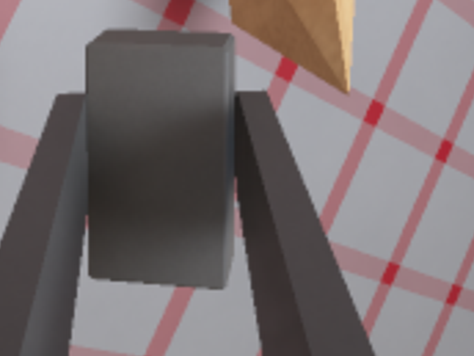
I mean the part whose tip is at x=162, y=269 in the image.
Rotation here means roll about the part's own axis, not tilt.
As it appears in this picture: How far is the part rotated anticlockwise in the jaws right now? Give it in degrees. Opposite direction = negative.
-11
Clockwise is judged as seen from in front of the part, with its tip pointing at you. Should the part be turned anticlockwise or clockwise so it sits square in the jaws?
Clockwise
